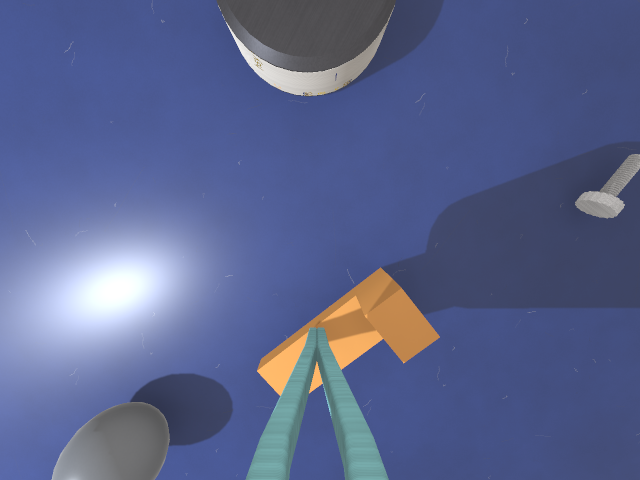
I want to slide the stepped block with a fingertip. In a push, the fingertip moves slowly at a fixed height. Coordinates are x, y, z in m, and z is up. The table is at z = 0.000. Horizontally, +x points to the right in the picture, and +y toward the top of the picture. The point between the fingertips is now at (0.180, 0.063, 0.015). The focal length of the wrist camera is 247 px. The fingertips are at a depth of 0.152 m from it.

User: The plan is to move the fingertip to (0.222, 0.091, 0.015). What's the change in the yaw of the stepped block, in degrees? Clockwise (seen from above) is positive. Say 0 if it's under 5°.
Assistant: 12

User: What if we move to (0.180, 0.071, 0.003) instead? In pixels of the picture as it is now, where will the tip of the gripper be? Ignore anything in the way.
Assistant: (316, 316)

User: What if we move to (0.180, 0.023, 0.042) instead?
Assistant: (317, 435)

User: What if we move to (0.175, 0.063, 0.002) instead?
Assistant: (309, 326)

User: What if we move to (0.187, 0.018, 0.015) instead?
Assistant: (328, 403)
